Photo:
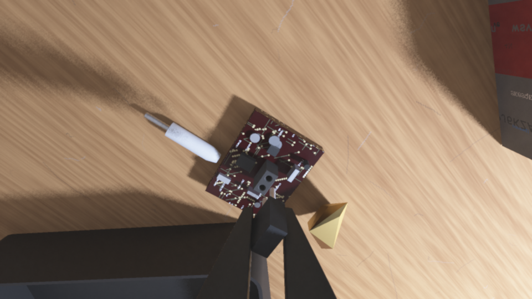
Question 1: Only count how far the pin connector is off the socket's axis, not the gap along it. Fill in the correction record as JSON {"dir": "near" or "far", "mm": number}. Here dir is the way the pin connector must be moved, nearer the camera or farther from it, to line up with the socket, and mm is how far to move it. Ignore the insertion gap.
{"dir": "far", "mm": 4}

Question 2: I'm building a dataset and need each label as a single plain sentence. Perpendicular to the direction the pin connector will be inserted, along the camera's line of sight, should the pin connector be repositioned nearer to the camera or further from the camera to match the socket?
It should be repositioned further from the camera.

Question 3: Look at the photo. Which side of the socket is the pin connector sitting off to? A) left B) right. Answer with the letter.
B

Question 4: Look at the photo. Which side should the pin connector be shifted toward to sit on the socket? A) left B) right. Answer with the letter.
A

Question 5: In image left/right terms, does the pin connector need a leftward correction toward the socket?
Yes

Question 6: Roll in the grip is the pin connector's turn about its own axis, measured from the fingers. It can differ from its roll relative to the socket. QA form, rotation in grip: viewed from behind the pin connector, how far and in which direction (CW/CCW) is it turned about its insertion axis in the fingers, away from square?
31° CW
